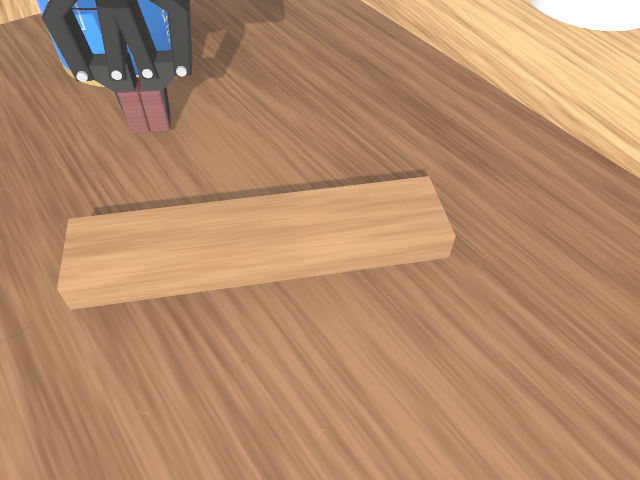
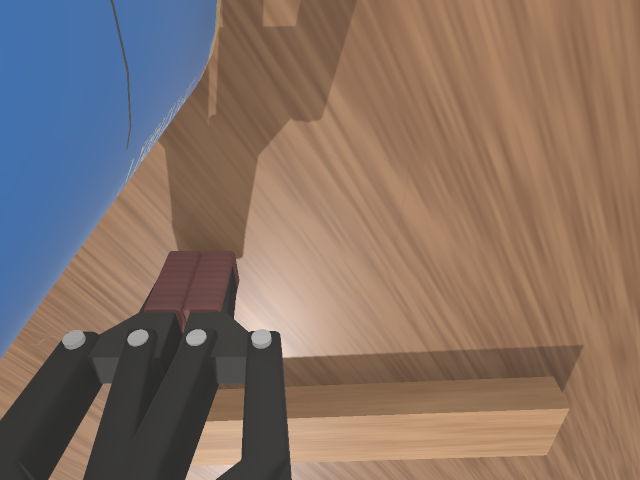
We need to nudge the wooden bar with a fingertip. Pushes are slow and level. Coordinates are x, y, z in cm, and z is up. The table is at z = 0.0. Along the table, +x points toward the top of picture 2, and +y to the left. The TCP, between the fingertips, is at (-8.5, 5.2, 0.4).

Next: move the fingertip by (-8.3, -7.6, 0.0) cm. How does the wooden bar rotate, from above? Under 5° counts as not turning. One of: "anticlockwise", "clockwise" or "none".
clockwise

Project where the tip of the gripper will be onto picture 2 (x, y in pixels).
(417, 416)

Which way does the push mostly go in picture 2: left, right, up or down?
right

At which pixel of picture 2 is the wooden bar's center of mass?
(363, 423)

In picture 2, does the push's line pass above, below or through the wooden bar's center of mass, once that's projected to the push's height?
Above it

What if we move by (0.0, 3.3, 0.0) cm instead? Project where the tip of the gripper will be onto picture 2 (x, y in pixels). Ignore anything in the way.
(96, 266)

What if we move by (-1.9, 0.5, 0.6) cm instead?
(194, 324)

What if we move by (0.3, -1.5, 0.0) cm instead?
(253, 258)
